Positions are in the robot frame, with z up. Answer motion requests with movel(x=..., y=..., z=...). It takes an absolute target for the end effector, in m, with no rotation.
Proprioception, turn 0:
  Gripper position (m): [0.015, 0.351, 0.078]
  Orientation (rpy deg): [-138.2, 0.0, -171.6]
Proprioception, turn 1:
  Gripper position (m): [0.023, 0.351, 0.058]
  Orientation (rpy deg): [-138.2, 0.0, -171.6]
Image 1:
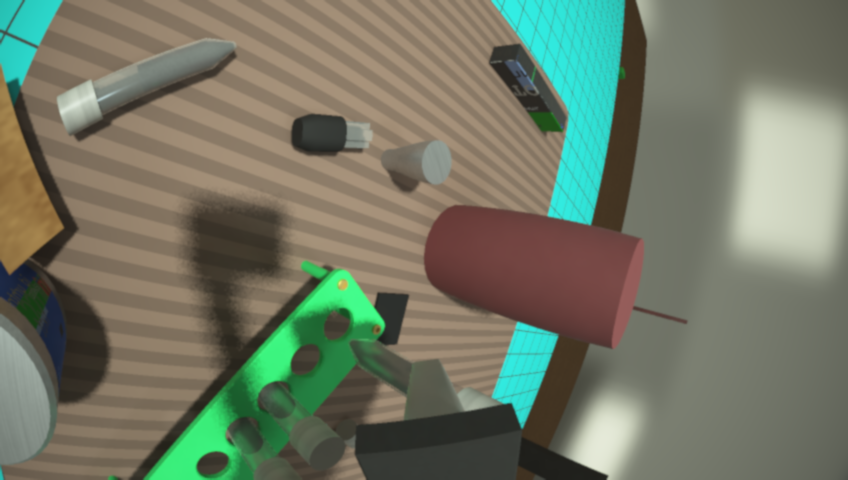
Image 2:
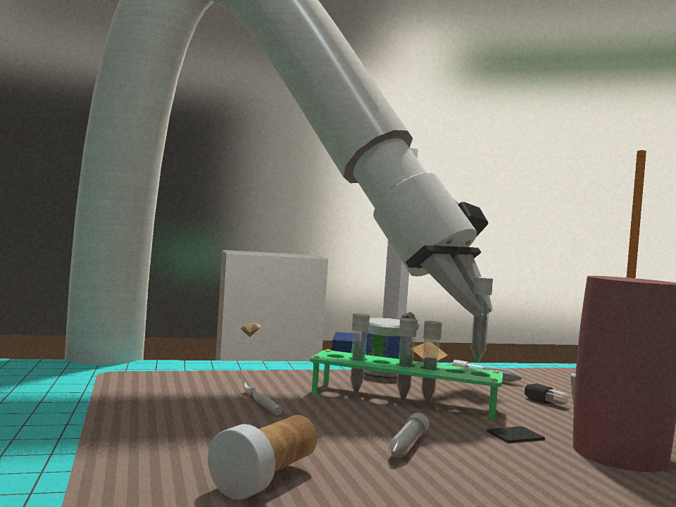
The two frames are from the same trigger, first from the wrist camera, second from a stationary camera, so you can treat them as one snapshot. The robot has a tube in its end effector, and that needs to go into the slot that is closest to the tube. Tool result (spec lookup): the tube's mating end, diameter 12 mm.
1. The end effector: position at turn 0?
[0.015, 0.351, 0.078]

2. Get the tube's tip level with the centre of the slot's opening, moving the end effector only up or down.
movel(x=0.023, y=0.351, z=0.048)
